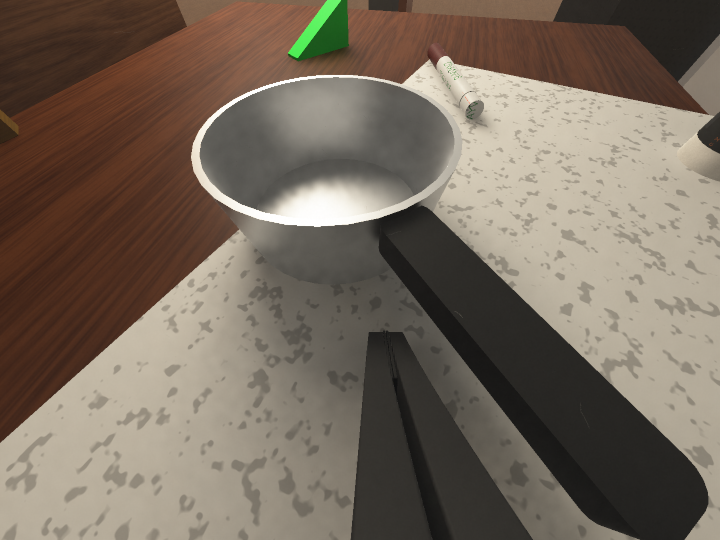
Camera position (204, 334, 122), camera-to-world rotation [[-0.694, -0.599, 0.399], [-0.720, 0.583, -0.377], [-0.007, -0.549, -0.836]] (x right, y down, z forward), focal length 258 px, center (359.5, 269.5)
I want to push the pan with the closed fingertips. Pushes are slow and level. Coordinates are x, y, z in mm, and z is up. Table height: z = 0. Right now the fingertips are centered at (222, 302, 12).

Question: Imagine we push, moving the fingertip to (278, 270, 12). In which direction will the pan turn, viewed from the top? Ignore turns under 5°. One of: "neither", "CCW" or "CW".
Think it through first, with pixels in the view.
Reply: The push goes from (385, 341) to (350, 231).
In the view, it goes mostly up.
The center of mass is at (340, 192). Projected to the push's height, it's at (341, 203).
The push's line passes through the center of mass.
Pushing up, through the center of mass, slides it with almost no turn.
Answer: neither
